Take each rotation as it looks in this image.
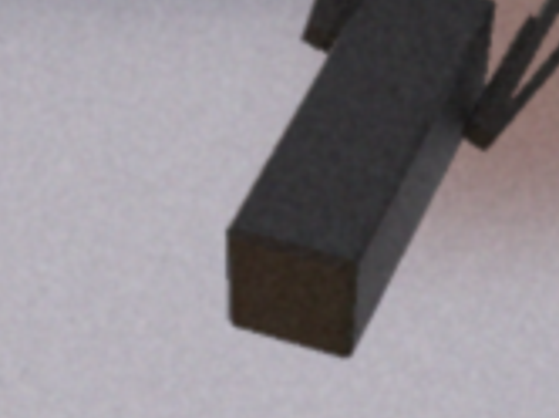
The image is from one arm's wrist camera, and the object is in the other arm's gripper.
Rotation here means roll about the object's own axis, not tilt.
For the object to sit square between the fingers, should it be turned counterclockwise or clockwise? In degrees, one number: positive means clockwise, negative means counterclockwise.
+22
